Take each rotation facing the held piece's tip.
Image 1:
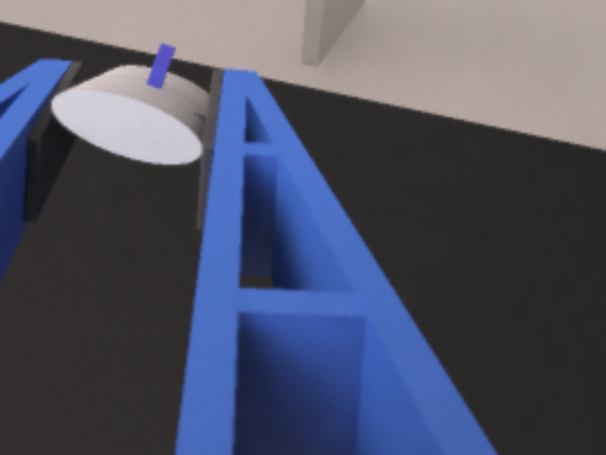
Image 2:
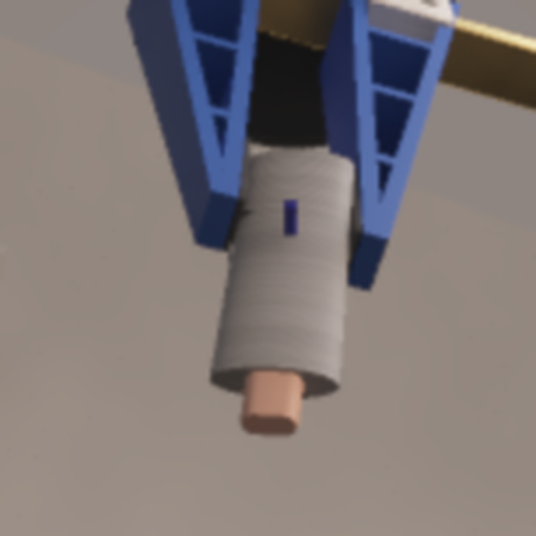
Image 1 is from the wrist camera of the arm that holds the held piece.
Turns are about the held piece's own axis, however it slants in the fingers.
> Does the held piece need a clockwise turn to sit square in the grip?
Yes
